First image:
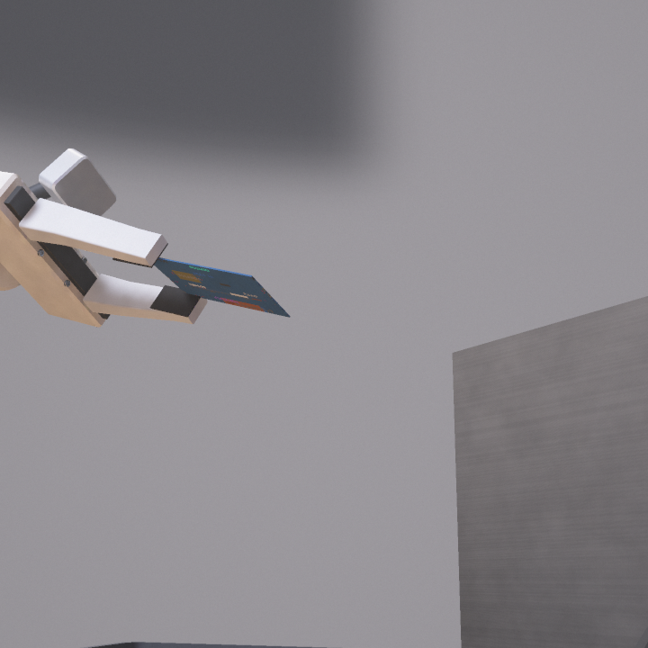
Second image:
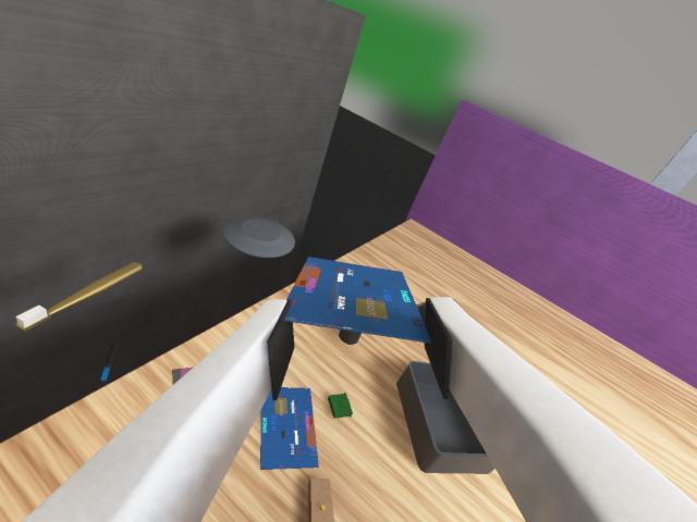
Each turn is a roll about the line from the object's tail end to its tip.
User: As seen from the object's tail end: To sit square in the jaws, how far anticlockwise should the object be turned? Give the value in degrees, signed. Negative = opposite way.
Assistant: +10
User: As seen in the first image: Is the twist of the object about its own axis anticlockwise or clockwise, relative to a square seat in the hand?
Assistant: Anticlockwise
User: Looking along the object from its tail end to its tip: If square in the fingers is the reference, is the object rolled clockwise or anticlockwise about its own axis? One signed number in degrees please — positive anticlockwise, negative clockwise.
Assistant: -10
